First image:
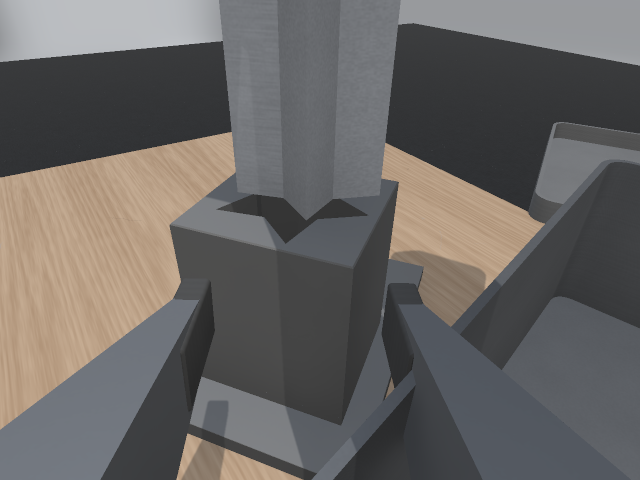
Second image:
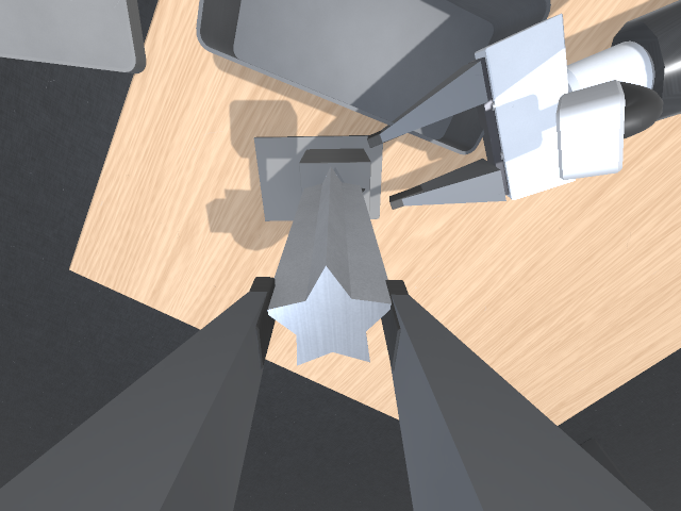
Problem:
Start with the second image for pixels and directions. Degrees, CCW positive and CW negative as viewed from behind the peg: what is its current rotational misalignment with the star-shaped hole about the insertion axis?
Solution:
2°

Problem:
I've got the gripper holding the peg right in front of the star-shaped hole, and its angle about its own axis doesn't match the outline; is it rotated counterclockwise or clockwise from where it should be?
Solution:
It's rotated 2° counterclockwise from where it should be.

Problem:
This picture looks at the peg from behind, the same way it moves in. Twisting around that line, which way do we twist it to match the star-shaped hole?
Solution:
Clockwise.

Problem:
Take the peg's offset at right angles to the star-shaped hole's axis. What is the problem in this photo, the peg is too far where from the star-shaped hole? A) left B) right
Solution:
A

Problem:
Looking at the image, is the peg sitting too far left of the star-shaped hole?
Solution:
Yes

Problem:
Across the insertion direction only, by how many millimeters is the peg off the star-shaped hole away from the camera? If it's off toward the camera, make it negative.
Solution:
-4.1 mm

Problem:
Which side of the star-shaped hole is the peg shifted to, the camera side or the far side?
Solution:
The camera side, 4.1 mm.
